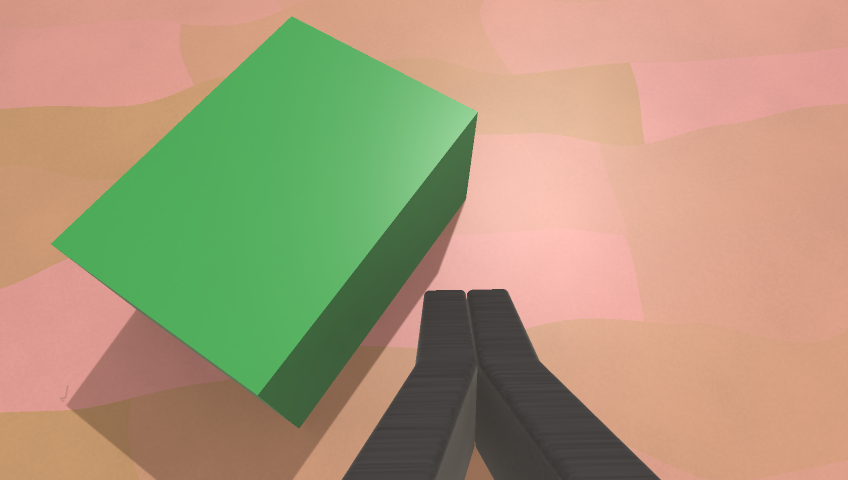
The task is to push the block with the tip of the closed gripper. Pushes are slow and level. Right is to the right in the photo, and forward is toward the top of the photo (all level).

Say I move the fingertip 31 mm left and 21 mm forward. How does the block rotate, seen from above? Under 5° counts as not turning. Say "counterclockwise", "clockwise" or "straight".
straight

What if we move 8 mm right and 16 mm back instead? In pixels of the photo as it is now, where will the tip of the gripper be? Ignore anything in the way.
[505, 412]

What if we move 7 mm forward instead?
[464, 302]
